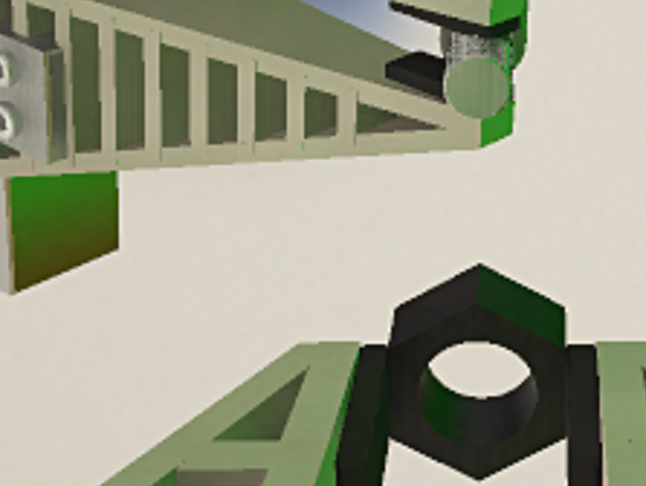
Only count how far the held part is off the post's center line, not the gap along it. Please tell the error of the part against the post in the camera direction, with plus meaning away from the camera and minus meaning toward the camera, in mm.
-1.1 mm
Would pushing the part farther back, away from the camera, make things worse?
No
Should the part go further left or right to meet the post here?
left
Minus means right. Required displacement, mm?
2.8 mm
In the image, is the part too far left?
No
